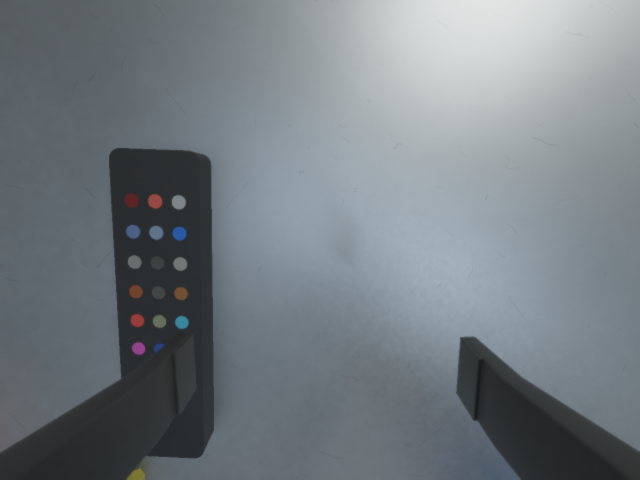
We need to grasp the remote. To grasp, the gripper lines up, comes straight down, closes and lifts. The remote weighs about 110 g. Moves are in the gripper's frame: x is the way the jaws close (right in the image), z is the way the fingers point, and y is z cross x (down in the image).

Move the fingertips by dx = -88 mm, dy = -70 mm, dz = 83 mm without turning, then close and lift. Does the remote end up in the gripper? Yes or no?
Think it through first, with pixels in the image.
Open fingertips: [85, 162] and [245, 162]
Their height above the table: 3 mm
Way in: clear.
The fingers overlap it by 15 mm from their tips.
Width at the pads: 45 mm
Once gripped, the pads press on it head-on.
Weight: about 110 g
Center of mass: [167, 308], 81 mm horizontally from the middle of where it's gripped
The pads can hold that.
Answer: Yes

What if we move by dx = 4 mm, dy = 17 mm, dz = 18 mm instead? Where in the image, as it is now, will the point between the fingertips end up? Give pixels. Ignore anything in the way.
[336, 379]

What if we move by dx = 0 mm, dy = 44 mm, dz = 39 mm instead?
[325, 410]

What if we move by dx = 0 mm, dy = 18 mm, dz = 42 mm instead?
[325, 352]

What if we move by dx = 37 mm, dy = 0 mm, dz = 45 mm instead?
[407, 314]

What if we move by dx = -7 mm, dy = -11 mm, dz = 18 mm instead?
[306, 312]

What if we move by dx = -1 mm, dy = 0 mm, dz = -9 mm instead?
[321, 377]

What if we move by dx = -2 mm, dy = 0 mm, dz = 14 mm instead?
[319, 343]
